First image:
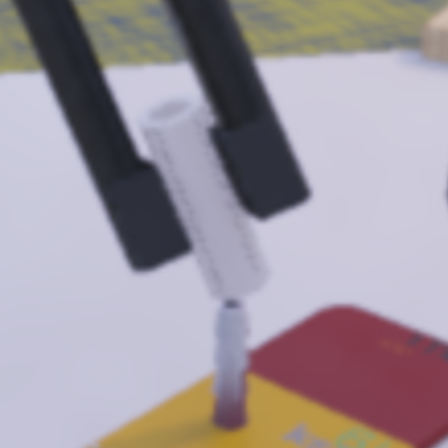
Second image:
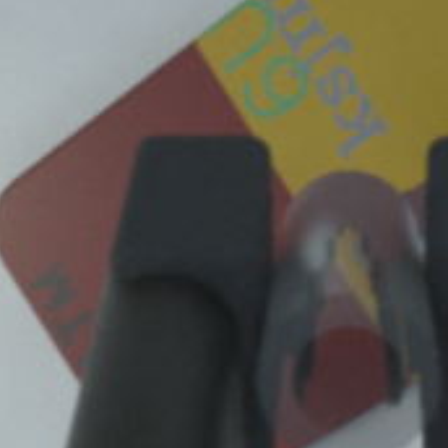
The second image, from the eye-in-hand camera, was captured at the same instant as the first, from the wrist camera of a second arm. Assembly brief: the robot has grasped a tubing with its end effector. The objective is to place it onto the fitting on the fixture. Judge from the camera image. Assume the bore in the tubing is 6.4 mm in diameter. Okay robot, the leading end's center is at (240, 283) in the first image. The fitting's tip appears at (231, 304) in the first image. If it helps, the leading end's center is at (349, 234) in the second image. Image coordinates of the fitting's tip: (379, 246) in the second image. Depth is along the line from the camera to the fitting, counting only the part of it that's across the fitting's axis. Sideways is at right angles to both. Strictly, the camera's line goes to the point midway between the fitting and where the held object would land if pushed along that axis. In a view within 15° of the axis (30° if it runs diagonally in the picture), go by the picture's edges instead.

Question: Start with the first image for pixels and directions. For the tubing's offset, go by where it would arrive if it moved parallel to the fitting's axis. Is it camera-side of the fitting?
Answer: Yes.
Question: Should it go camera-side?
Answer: No.
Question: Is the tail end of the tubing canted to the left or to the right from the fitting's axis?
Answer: left
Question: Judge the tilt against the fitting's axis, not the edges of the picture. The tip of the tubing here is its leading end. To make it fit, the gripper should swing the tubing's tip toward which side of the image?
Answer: Left
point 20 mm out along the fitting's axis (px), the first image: (233, 190)
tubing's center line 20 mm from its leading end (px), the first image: (196, 176)
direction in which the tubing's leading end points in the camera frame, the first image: [0.38, 0.87, 0.33]
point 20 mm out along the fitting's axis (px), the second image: (280, 304)
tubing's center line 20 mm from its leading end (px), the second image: (348, 315)
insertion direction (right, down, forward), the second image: [0.35, -0.22, 0.91]
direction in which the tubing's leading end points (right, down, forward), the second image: [0.00, -0.29, 0.96]
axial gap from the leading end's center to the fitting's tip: 0.0046 m
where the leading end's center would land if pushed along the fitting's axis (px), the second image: (369, 224)
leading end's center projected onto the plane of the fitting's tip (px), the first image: (239, 309)
